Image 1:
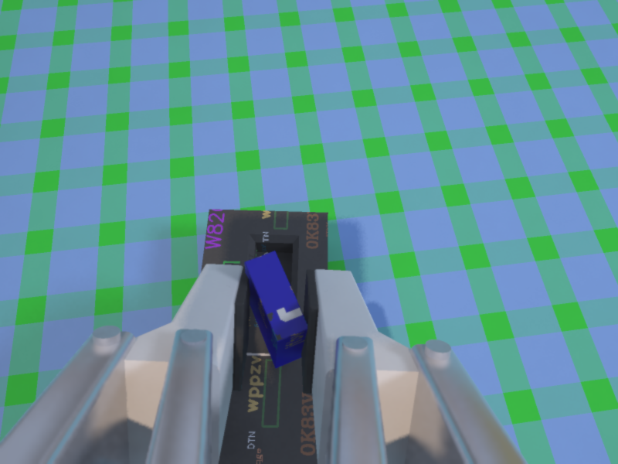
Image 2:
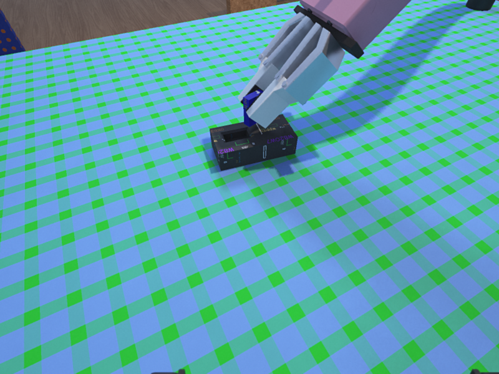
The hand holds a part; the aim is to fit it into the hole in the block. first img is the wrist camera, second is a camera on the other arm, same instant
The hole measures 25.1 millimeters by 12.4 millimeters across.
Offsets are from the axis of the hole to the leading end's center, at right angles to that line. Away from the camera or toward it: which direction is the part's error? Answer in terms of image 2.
Away from the camera.
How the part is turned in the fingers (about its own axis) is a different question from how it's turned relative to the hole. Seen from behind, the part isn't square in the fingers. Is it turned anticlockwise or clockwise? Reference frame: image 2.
anticlockwise
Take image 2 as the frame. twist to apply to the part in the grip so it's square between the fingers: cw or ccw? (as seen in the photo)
cw
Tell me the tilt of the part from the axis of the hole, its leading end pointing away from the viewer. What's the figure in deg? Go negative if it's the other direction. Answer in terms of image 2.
-3
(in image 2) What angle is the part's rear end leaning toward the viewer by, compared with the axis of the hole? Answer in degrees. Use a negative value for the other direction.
-3
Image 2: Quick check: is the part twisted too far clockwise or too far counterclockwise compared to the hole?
counterclockwise
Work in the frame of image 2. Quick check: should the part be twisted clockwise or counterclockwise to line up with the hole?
clockwise
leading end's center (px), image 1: (274, 328)
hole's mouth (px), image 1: (271, 276)
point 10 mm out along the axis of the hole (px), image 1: (270, 263)
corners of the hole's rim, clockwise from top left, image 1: (254, 239), (292, 240), (289, 315), (248, 314)
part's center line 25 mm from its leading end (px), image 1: (275, 299)
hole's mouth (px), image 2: (236, 134)
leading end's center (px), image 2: (254, 121)
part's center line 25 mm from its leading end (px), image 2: (254, 98)
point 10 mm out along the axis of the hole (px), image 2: (236, 126)
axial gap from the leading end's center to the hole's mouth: 9.7 mm
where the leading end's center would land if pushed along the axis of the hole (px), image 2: (254, 129)
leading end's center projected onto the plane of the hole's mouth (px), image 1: (275, 337)
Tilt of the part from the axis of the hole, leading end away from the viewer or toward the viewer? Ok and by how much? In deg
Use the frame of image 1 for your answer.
away, 1°
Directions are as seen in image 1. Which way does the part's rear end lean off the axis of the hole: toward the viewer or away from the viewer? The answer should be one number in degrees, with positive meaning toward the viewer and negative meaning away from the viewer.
1
